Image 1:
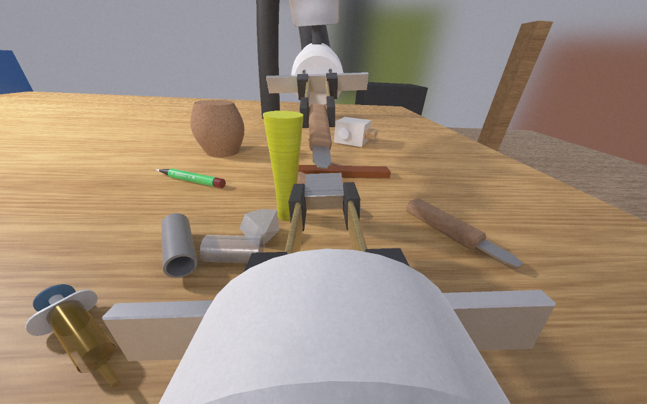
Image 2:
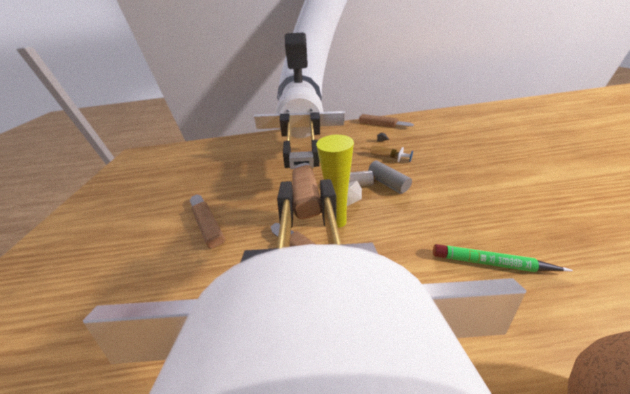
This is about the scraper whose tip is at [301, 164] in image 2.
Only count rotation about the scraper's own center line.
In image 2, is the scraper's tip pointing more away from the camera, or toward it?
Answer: away
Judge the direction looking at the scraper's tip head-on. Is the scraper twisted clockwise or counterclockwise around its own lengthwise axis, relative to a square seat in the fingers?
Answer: clockwise
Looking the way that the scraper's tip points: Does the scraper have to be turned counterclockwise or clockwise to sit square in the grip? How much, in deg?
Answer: 13 degrees clockwise
